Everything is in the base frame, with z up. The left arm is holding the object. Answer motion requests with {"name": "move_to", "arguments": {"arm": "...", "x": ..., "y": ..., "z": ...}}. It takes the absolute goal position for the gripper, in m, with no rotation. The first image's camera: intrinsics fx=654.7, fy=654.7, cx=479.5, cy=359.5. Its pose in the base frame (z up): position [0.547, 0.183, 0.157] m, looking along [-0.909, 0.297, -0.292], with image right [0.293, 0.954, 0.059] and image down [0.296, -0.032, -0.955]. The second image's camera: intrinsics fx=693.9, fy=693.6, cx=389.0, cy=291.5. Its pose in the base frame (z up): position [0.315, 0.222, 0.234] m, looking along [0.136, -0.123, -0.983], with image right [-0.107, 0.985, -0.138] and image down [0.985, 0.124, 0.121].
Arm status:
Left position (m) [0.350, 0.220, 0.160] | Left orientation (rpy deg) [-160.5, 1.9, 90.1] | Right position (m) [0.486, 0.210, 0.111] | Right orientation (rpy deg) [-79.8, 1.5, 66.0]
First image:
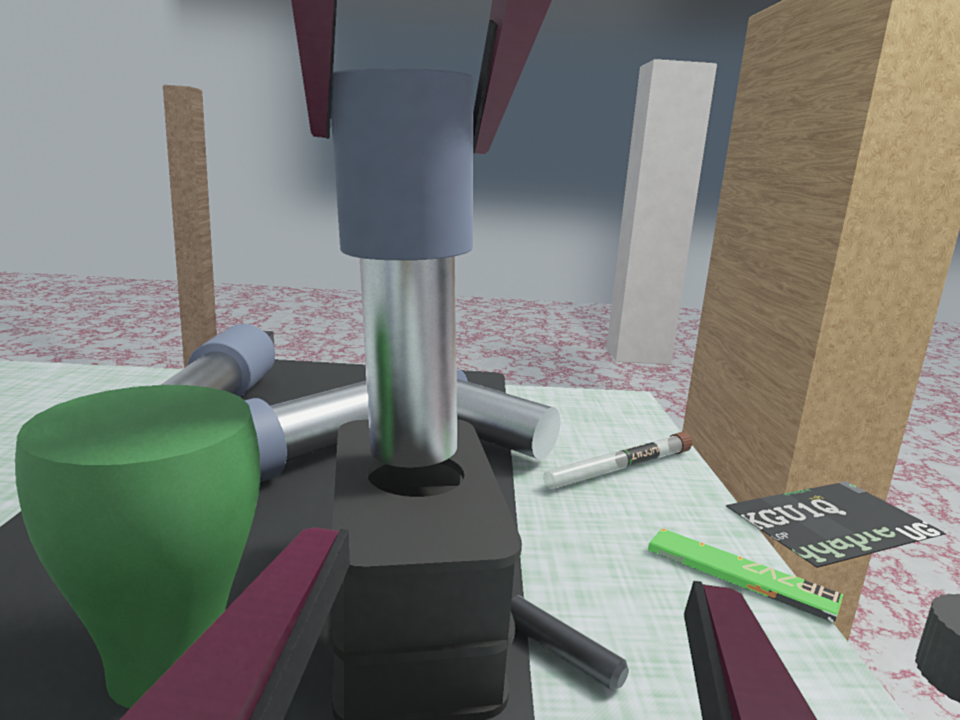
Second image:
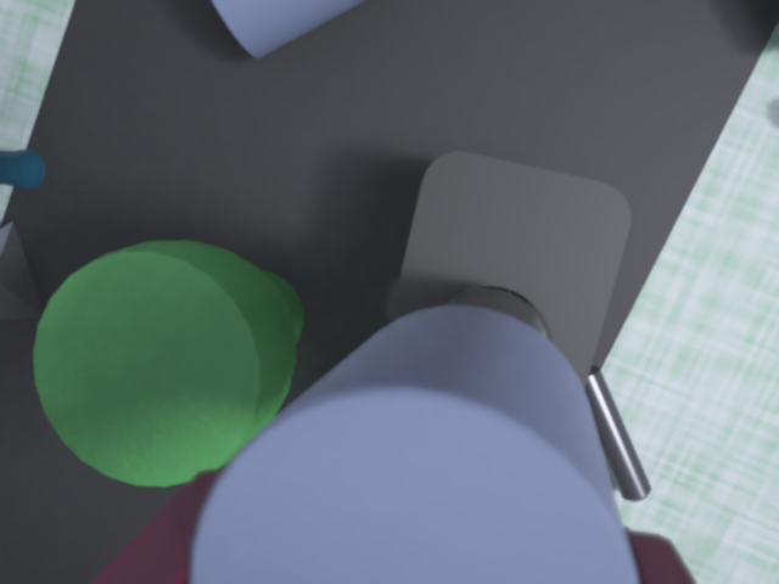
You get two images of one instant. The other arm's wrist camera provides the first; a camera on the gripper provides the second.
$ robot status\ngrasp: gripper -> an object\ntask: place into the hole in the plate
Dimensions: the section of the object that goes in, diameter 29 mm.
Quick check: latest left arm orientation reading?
[-160.5, 1.9, 90.1]
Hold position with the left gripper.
{"name": "move_to", "arguments": {"arm": "left", "x": 0.350, "y": 0.220, "z": 0.160}}
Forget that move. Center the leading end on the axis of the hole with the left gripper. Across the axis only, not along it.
{"name": "move_to", "arguments": {"arm": "left", "x": 0.352, "y": 0.220, "z": 0.160}}
